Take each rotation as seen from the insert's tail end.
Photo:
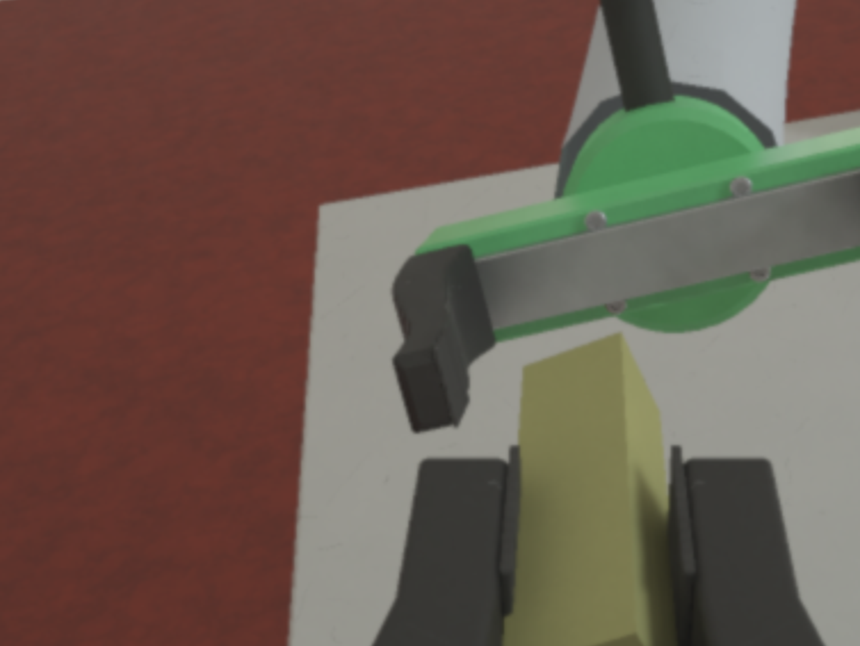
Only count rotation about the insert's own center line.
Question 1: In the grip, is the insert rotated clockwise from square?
No

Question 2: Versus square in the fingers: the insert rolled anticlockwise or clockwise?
Anticlockwise
